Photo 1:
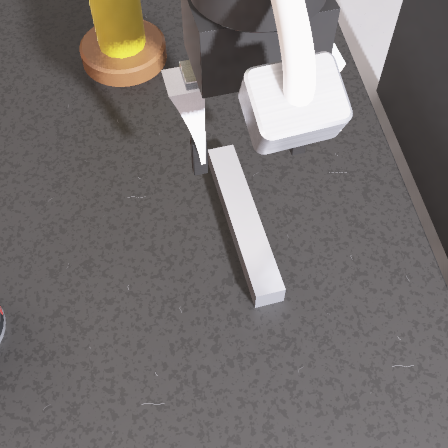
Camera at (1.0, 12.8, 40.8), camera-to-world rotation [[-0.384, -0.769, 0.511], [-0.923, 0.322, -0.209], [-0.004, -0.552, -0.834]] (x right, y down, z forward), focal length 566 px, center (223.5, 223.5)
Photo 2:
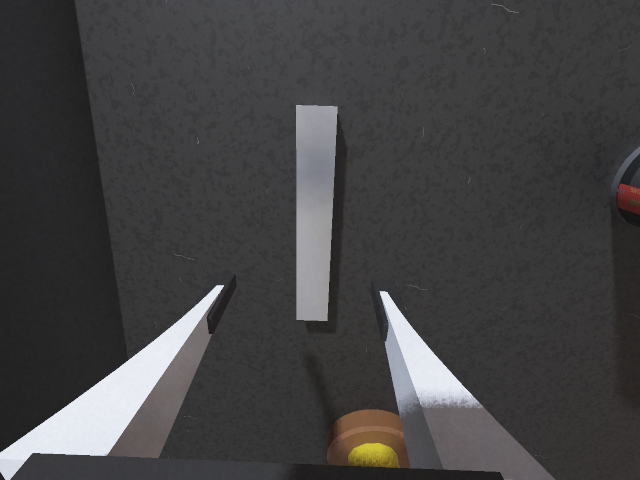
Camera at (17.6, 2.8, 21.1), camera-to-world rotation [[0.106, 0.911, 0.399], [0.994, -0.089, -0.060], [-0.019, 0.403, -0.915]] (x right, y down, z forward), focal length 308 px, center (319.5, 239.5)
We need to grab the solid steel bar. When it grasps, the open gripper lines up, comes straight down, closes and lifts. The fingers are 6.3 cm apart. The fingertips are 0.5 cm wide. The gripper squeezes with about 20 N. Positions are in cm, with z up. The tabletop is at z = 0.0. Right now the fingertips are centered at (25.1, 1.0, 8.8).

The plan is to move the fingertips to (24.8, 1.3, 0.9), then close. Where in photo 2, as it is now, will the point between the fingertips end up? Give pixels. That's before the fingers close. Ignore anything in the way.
(314, 218)

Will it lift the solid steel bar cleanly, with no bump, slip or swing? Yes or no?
Yes
